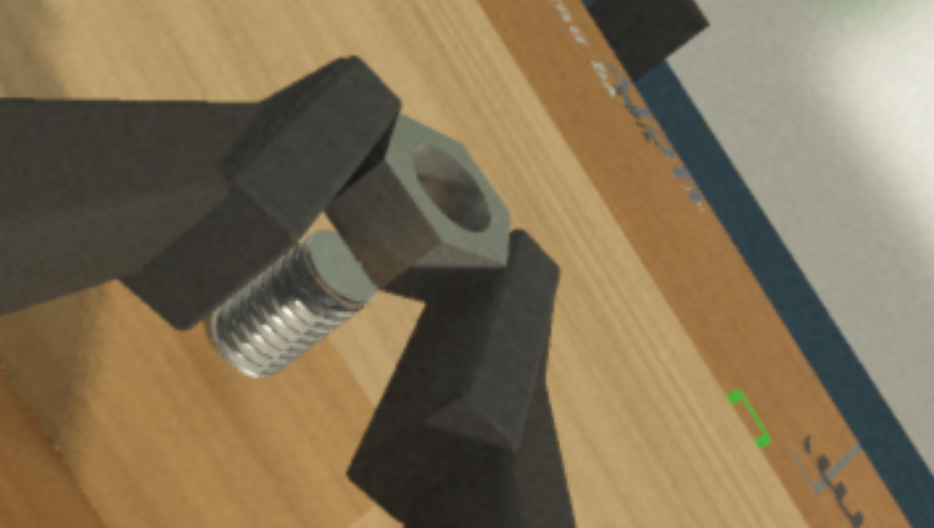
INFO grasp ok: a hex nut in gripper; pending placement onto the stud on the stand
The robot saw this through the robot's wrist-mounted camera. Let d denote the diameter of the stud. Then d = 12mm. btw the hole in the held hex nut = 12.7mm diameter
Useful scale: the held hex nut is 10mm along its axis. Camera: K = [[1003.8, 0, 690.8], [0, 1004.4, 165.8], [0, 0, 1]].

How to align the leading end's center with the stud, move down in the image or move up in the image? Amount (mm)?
Up, 0.7 mm
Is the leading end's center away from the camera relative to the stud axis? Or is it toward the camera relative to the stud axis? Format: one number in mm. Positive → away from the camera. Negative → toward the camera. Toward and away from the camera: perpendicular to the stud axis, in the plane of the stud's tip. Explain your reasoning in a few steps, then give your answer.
Leading end at (391, 235), stud at (344, 265)
Gap along the axis ≈ 10.5 mm
Pushed straight on, it lands at (331, 282)
Its miss has a component of 21.4 px toward the camera
Scale that way ≈ 4.56 px/mm
Offset = 21.4 / 4.56 = 4.7 mm
So: -4.7
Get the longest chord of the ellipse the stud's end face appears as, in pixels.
90 px
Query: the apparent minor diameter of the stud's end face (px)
50 px
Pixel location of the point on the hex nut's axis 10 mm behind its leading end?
(451, 189)
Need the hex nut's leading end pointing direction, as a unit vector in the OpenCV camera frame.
[-0.79, 0.57, 0.24]
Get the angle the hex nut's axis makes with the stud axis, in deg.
0 degrees
